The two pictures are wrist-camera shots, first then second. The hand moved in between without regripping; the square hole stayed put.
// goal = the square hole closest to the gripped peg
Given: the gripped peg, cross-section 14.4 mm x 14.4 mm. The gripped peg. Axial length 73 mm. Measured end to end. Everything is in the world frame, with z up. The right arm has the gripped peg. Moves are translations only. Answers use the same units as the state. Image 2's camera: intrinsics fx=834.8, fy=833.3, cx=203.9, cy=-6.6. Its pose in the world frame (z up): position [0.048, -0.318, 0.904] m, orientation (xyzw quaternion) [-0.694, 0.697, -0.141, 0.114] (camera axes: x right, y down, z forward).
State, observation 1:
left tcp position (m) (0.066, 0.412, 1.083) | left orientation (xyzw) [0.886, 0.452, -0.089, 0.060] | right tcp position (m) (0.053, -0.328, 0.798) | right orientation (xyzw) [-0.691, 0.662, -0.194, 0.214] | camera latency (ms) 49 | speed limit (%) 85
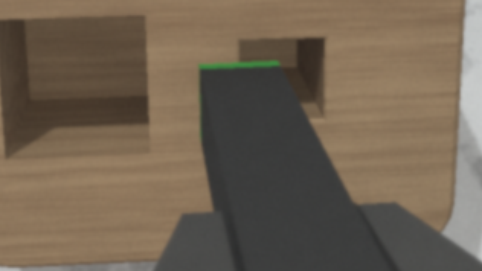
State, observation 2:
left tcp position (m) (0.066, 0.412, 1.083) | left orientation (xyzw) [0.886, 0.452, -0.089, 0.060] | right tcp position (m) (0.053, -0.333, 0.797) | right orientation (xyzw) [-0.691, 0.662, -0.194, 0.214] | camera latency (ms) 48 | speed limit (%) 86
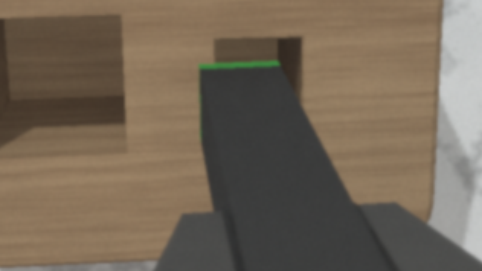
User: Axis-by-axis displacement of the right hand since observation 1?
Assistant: (0.000, -0.005, -0.001)
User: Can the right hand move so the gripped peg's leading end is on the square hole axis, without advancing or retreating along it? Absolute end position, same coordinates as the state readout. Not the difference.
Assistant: (0.055, -0.337, 0.798)
